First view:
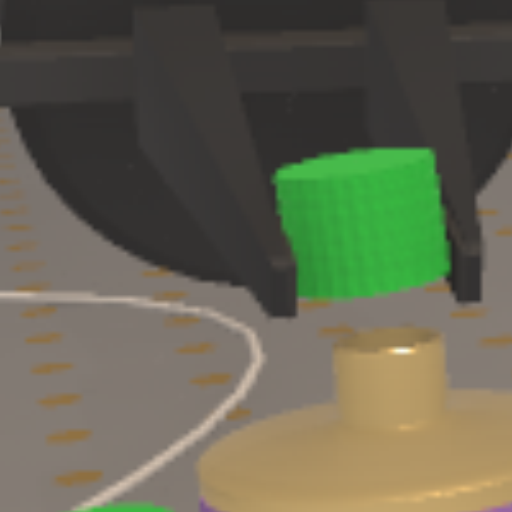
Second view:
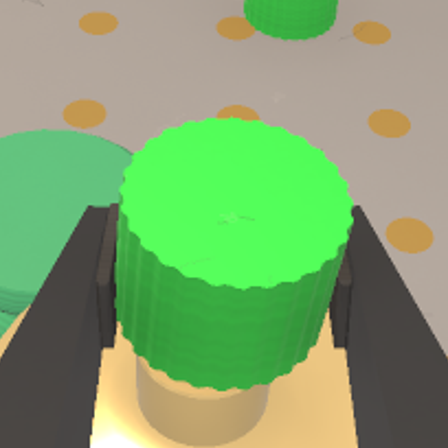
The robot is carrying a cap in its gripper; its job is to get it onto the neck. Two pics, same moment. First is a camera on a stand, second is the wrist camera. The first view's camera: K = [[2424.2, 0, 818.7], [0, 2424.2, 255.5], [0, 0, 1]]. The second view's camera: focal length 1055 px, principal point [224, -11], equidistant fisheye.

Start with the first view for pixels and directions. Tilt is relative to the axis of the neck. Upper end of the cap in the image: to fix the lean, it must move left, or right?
right

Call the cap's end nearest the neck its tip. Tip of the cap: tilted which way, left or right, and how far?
3° to the right

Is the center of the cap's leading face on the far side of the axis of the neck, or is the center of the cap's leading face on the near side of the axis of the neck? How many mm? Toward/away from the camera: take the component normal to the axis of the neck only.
1 mm to the far side

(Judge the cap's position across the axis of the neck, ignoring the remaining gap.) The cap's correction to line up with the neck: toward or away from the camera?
Toward

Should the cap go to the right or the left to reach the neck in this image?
The right

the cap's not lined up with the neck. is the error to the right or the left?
to the left
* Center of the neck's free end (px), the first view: [387, 339]
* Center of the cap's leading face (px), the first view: [372, 280]
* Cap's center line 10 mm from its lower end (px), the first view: [360, 205]
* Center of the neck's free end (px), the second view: [205, 340]
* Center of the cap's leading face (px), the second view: [219, 303]
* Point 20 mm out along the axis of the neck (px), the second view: [213, 211]
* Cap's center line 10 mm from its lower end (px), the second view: [230, 238]
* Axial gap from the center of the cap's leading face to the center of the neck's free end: 8 mm
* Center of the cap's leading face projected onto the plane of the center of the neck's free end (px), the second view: [215, 349]
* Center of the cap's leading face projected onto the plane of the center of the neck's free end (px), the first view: [377, 338]
